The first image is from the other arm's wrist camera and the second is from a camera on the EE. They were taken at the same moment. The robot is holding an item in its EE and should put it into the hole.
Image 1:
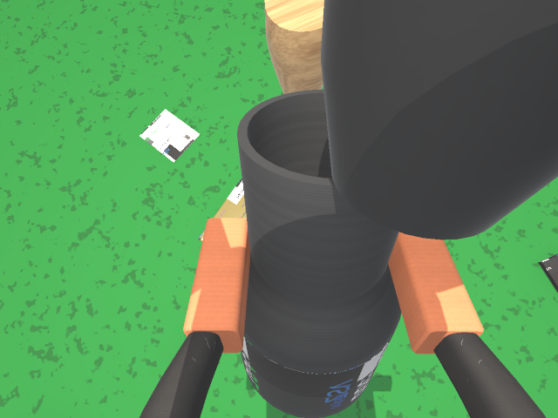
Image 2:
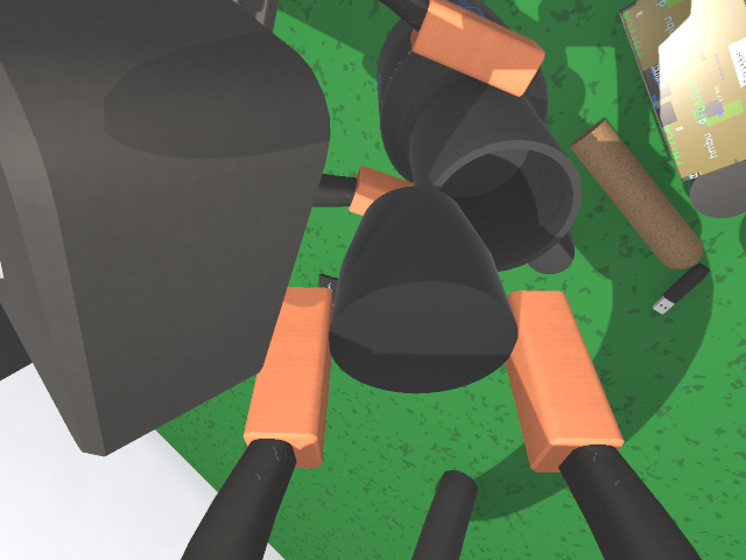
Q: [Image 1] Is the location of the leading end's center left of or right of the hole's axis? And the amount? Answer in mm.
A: 15.3 mm right
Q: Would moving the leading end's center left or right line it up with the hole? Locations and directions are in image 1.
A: left
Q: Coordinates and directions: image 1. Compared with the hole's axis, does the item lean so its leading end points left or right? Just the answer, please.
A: left
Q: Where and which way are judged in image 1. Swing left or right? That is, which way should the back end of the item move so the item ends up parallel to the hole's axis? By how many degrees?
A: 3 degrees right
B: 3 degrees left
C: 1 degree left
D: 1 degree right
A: B
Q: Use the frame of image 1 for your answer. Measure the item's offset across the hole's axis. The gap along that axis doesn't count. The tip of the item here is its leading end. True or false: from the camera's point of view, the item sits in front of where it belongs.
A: True
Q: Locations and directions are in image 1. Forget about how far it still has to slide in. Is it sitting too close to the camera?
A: Yes
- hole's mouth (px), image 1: (330, 127)
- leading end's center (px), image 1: (412, 178)
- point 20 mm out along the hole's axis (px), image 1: (343, 9)
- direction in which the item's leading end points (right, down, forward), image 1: [-0.03, 0.71, 0.70]
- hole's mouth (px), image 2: (499, 215)
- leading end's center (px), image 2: (411, 230)
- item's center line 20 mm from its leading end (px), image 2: (417, 292)
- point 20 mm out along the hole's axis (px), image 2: (522, 272)
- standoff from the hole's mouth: 1.0 mm
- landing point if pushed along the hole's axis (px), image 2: (411, 228)
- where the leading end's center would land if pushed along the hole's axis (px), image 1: (410, 183)
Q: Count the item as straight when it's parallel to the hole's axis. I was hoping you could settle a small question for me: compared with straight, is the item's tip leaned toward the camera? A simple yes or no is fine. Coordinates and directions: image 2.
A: Yes
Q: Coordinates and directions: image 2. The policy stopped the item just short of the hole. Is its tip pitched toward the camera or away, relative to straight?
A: Its tip is pitched toward the camera.
